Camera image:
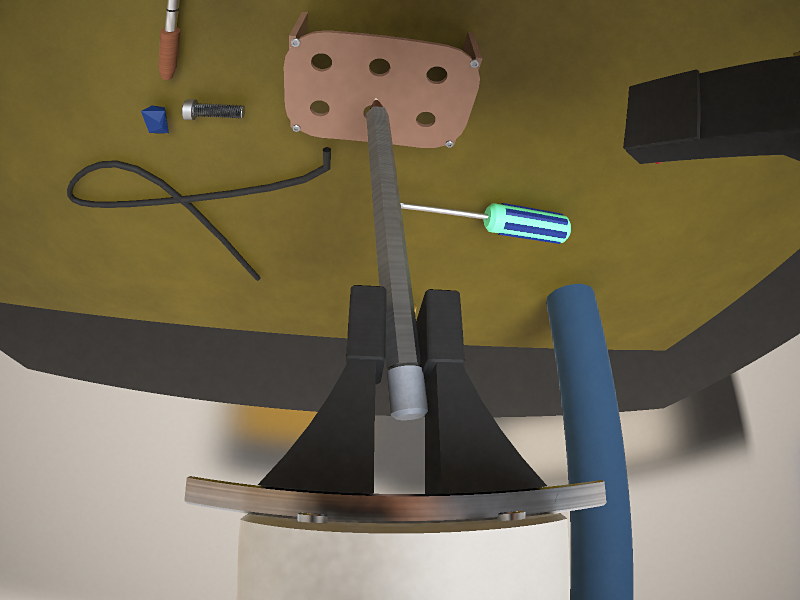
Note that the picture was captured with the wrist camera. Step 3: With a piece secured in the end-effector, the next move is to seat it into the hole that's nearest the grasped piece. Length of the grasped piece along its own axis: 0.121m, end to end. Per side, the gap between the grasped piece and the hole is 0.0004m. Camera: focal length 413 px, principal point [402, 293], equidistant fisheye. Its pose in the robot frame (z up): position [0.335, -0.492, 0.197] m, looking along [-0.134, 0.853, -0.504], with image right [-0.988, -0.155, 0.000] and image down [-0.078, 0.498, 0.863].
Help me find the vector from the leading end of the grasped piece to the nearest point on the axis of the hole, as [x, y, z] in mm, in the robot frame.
[-0.3, -2.1, 0.0]
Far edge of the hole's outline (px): [378, 76]

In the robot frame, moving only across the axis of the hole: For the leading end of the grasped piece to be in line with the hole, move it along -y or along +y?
-y
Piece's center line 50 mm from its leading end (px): [385, 186]
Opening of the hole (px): [379, 67]
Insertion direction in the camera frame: [0.00, -0.86, 0.50]

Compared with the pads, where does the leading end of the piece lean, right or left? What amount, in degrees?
Left, 6 degrees

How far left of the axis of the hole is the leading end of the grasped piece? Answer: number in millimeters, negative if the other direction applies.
0.4

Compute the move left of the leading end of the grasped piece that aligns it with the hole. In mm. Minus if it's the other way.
-0.4

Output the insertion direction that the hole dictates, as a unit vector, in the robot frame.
[0.00, 0.00, -1.00]
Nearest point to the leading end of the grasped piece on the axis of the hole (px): [377, 94]
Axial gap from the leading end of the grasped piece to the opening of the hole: 23.1 mm

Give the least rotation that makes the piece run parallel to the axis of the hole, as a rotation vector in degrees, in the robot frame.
[0, 6, 0]
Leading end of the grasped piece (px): [375, 98]
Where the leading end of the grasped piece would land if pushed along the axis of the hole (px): [378, 71]
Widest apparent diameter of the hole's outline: 22 px
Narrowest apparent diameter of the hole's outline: 18 px

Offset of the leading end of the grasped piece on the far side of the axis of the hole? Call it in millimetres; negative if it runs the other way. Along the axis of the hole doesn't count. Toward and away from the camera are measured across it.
2.1

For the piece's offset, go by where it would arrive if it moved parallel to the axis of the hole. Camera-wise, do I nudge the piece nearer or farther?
nearer

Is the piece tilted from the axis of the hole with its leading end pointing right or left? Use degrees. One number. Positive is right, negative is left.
-6

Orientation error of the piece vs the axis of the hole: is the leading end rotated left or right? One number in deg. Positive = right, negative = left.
-6

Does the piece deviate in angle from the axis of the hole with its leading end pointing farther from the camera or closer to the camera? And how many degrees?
0 degrees
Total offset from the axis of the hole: 2.1 mm
